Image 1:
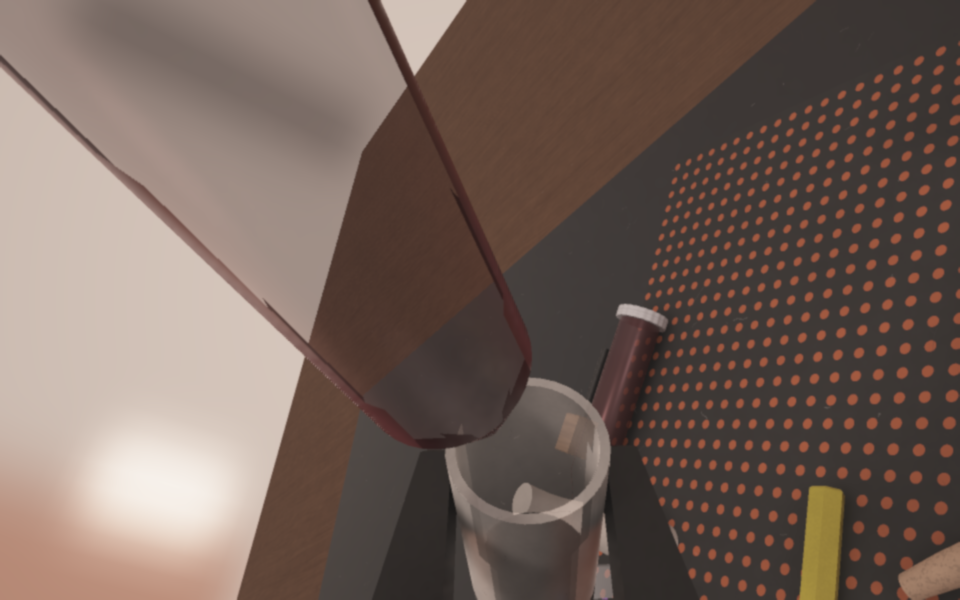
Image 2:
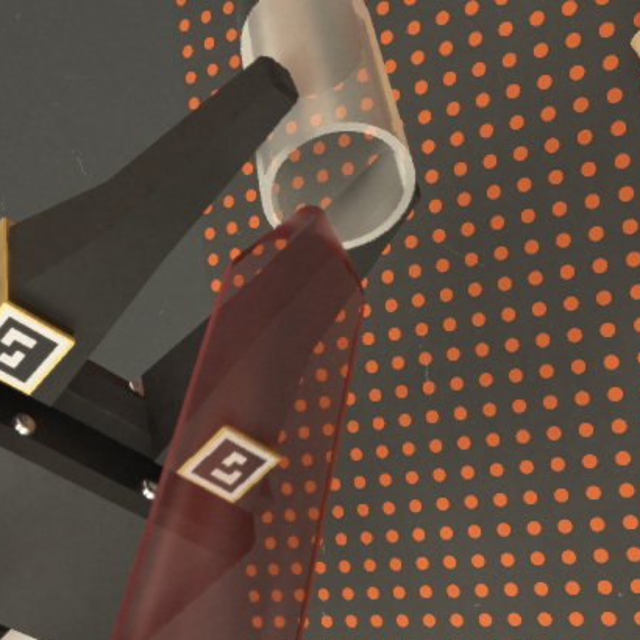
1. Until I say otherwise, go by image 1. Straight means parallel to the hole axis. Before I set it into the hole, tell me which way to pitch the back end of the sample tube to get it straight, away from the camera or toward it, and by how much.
Away from the camera by 10°
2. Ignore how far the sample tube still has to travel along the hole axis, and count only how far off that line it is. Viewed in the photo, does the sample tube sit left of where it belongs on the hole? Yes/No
Yes
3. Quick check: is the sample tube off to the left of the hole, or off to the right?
It's off to the left.
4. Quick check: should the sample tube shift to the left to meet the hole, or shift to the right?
It should shift to the right.
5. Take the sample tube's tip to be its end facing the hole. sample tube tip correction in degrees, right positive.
-11
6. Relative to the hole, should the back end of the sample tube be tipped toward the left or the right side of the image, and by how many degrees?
Toward the right side, 11 degrees
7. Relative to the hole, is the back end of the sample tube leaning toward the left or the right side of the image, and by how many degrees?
Toward the left side, 11 degrees
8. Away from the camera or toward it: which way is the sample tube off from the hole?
toward
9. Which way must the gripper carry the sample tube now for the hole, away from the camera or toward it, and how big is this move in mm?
Away from the camera, 1.8 mm.
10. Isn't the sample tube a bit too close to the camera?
Yes
